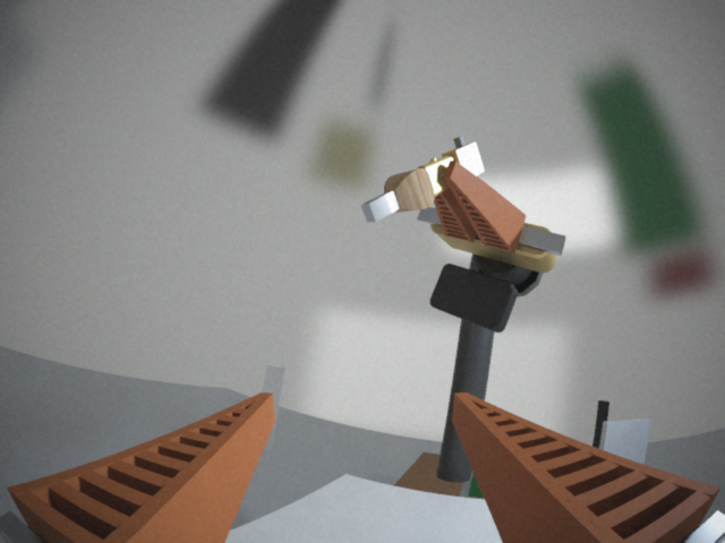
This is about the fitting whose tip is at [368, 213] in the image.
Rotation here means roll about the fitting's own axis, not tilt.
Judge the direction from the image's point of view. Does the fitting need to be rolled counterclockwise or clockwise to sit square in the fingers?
Clockwise
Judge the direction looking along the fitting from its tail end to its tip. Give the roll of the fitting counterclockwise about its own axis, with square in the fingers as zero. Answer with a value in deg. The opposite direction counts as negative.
-15
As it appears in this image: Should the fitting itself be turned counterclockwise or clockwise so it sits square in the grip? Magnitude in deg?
15° clockwise
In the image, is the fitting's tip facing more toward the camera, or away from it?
Toward
